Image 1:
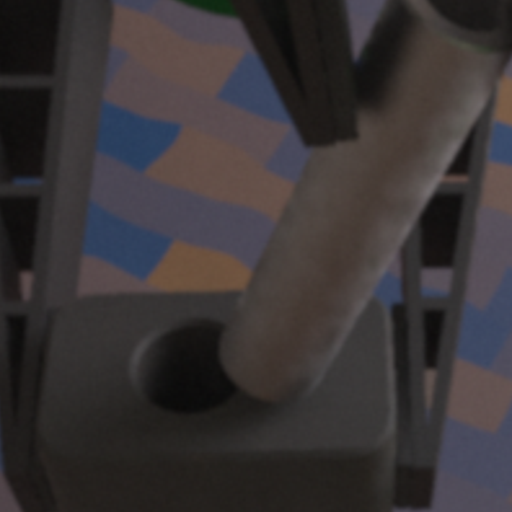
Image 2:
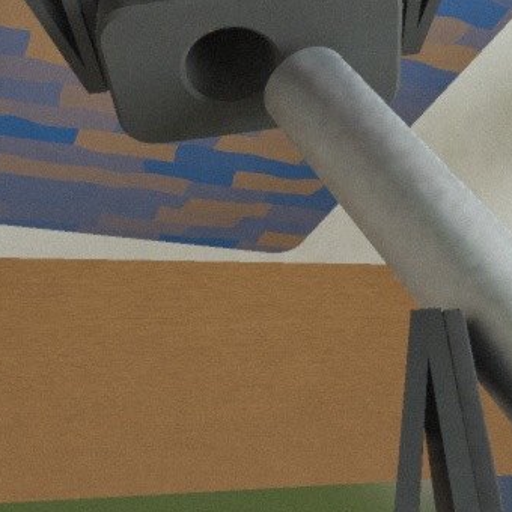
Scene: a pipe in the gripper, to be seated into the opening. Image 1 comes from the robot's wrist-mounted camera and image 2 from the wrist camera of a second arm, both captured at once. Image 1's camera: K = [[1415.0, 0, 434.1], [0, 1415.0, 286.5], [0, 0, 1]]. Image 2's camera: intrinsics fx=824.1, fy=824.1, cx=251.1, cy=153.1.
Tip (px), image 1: (271, 356)
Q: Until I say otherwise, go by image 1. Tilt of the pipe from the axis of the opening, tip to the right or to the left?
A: Left
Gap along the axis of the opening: 4.1 mm
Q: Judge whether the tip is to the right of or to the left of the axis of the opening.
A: Right
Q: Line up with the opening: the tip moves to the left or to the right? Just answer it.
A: Left
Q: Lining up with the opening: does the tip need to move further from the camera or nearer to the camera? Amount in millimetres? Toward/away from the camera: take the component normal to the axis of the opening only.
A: Further, 3.3 mm
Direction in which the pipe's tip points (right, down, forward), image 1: [-0.39, 0.60, 0.70]
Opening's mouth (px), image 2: (231, 68)
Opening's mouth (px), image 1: (191, 365)
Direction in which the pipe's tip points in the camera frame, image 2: [-0.43, -0.60, 0.68]
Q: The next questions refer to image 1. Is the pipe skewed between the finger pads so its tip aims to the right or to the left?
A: Left
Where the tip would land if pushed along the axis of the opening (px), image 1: (273, 375)
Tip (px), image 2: (304, 85)
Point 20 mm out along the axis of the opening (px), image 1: (175, 267)
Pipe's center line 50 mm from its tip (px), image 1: (419, 84)
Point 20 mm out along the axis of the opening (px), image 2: (241, 159)
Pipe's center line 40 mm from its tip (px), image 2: (463, 268)
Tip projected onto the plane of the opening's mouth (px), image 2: (301, 69)
